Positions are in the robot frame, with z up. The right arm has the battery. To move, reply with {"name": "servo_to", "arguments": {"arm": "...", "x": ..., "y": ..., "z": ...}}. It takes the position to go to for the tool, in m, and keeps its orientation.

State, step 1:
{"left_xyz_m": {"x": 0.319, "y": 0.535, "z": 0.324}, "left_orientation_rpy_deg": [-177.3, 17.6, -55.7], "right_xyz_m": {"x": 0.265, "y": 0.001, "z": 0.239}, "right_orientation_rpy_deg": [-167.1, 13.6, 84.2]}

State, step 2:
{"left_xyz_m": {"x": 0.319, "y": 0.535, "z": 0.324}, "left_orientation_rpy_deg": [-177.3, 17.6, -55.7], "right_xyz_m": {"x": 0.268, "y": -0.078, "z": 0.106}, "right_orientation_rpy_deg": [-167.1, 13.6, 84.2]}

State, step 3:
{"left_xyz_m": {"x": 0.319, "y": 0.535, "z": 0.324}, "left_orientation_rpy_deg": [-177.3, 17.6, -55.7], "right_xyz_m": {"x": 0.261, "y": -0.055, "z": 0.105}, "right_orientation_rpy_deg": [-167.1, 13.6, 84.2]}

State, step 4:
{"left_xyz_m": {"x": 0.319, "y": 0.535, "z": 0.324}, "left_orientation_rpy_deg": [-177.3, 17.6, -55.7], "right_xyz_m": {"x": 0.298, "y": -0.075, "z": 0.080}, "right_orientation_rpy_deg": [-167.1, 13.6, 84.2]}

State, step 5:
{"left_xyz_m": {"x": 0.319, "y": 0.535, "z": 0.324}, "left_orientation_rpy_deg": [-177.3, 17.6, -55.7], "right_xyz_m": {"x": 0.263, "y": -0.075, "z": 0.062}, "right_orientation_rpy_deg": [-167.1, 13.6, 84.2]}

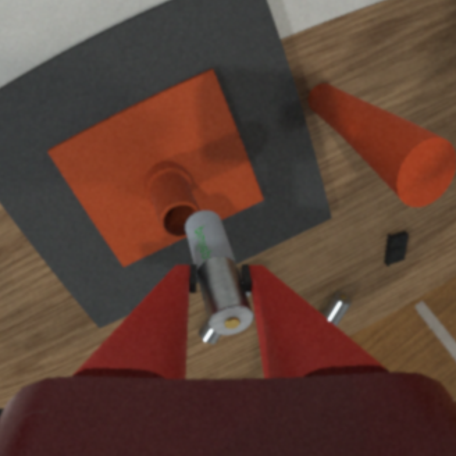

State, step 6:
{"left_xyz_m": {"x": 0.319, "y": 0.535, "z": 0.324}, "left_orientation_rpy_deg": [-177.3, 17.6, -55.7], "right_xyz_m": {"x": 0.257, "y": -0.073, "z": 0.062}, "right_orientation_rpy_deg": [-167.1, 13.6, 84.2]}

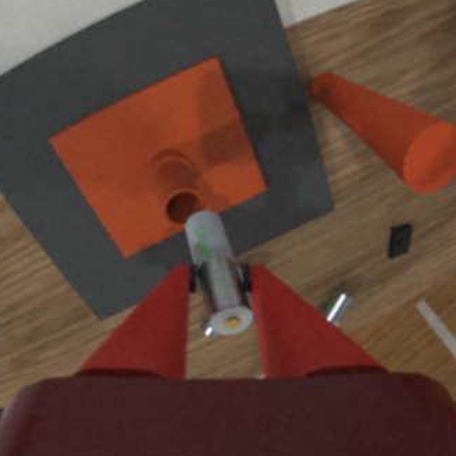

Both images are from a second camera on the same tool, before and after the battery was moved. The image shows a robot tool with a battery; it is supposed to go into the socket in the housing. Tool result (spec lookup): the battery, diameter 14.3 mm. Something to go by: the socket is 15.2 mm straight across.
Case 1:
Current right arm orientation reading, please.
[-167.1, 13.6, 84.2]
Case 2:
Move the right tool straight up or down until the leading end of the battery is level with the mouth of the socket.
{"name": "servo_to", "arguments": {"arm": "right", "x": 0.257, "y": -0.073, "z": 0.051}}
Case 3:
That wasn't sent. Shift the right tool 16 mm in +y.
{"name": "servo_to", "arguments": {"arm": "right", "x": 0.257, "y": -0.057, "z": 0.062}}
